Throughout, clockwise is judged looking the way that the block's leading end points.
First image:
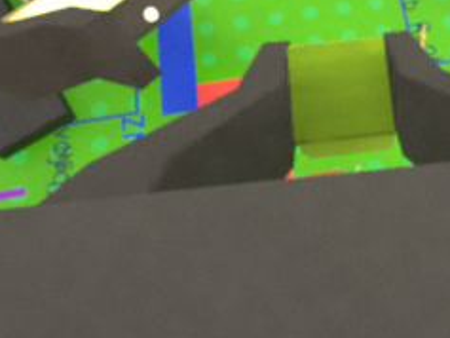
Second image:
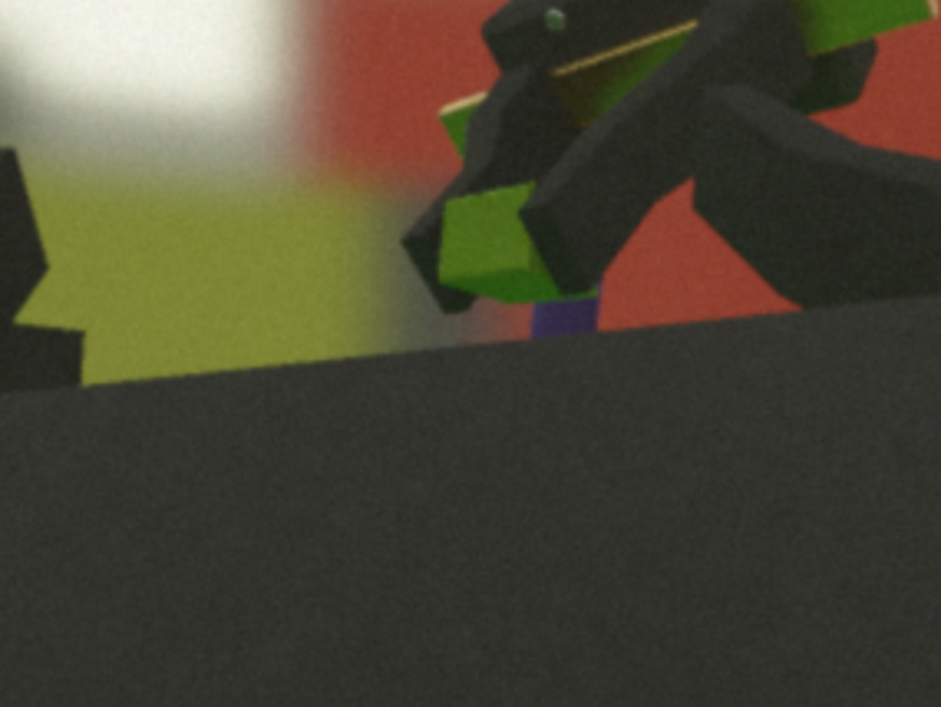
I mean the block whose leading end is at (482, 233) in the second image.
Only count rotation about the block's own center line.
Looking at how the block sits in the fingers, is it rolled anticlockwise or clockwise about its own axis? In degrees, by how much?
3° anticlockwise
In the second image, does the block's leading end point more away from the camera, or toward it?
toward
